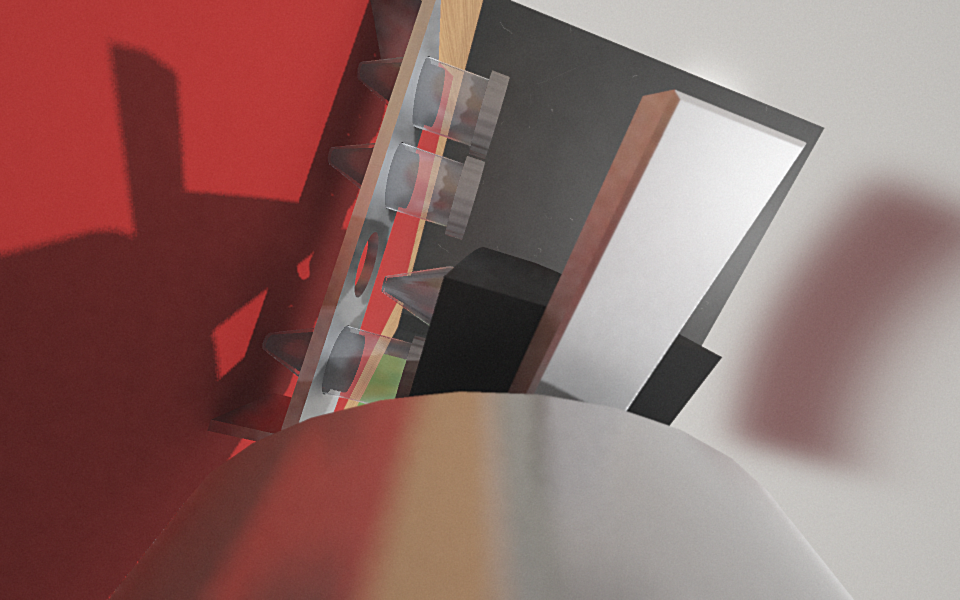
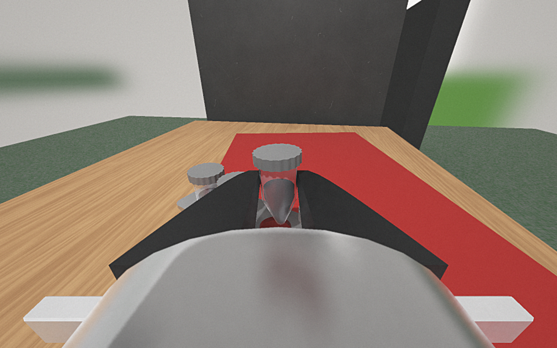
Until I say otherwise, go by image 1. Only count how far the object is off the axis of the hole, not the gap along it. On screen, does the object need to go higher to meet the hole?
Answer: Yes
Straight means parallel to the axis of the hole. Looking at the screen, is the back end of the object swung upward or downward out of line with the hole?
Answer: upward
